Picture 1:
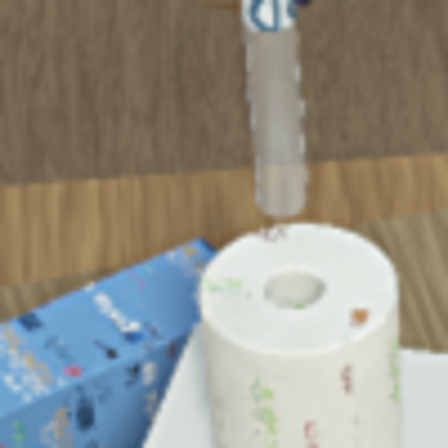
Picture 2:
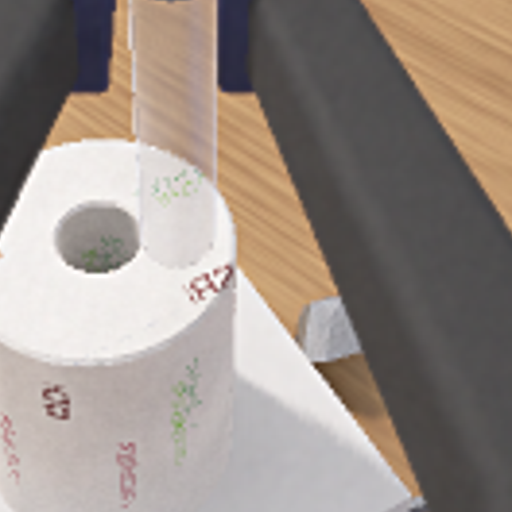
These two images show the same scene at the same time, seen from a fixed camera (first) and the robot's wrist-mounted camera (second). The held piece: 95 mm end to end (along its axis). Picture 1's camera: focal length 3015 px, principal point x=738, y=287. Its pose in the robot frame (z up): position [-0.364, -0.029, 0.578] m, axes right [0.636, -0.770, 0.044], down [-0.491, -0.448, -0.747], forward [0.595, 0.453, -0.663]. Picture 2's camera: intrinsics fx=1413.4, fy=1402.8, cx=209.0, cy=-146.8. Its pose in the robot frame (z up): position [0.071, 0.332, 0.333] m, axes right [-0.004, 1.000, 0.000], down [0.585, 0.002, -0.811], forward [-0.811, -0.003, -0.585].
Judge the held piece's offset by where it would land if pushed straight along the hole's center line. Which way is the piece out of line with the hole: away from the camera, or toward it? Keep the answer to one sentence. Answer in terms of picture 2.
It is out of line toward the camera.
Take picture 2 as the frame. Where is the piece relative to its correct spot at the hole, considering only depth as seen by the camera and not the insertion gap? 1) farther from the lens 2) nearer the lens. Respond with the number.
2
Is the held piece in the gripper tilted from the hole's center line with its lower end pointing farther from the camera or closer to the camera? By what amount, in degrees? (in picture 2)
0 degrees
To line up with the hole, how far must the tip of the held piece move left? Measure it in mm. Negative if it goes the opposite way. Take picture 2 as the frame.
10.6
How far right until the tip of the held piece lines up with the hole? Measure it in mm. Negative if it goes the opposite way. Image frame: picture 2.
-10.6
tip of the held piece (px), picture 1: x=283, y=203
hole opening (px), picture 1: x=293, y=287
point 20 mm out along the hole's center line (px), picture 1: x=288, y=211
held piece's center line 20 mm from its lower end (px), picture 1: x=277, y=126
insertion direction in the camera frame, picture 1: [-0.04, 0.75, 0.66]
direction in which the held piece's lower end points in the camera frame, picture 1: [-0.04, 0.75, 0.66]
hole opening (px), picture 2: x=99, y=235
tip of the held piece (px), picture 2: x=177, y=240
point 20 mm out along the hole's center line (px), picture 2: x=92, y=139
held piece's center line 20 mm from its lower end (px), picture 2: x=175, y=136
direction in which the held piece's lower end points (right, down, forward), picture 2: [0.00, 0.81, 0.59]
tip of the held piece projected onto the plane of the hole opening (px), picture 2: x=178, y=288
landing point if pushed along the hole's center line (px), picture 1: x=285, y=241
